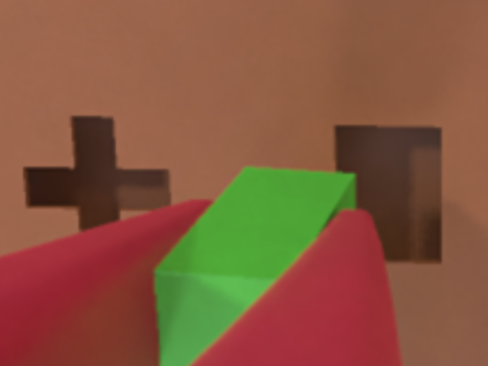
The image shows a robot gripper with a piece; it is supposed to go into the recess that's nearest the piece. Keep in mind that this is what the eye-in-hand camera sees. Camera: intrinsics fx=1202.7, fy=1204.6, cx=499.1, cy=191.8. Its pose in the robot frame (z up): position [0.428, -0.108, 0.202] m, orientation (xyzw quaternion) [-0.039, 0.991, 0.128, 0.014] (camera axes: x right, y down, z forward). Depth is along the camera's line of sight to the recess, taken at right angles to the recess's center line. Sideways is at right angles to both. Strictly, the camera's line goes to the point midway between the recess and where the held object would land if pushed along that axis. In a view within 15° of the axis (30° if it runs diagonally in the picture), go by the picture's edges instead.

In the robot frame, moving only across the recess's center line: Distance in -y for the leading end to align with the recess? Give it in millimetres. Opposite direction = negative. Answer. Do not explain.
+3.3
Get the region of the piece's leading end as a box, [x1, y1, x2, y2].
[246, 166, 355, 308]
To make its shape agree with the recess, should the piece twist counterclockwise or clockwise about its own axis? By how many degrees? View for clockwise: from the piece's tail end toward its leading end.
Counterclockwise, 2°
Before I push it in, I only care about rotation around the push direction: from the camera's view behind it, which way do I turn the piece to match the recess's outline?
Counterclockwise
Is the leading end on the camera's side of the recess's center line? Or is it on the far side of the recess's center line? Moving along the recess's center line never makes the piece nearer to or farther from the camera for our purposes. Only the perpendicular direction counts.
Far side
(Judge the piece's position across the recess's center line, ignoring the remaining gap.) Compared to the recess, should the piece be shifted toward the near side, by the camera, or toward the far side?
Toward the near side, 7.8 mm.
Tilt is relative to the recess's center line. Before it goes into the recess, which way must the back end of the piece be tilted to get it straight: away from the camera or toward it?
The back end must be tilted 6° toward the camera.
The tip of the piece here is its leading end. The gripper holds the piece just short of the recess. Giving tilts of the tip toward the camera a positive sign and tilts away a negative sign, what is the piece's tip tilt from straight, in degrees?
+6°
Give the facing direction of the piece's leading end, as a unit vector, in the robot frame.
[-0.04, -0.10, -0.99]
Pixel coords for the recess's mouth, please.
(388, 195)
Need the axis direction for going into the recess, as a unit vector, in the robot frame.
[0.00, 0.00, -1.00]
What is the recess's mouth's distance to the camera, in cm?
19.3 cm
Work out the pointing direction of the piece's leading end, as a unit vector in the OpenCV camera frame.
[0.09, -0.34, 0.94]
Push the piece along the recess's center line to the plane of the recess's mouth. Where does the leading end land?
(321, 209)
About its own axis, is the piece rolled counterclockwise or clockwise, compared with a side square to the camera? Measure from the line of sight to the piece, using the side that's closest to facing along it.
Counterclockwise
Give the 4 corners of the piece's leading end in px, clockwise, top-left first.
(246, 166), (355, 173), (355, 308), (251, 301)
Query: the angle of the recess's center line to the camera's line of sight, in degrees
17°
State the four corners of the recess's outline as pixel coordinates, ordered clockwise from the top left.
(333, 124), (441, 126), (441, 264), (337, 261)
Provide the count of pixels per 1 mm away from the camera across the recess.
6.0
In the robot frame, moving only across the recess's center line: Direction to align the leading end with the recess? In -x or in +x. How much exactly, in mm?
-x, 10.7 mm
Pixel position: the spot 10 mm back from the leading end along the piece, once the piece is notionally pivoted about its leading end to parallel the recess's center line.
(287, 259)
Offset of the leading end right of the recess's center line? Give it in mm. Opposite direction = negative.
-8.0
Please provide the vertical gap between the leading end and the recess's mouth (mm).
16.1 mm
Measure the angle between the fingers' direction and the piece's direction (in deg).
6°
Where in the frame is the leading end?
(302, 238)
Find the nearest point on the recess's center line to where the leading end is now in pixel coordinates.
(374, 223)
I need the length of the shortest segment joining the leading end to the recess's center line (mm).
11.2 mm
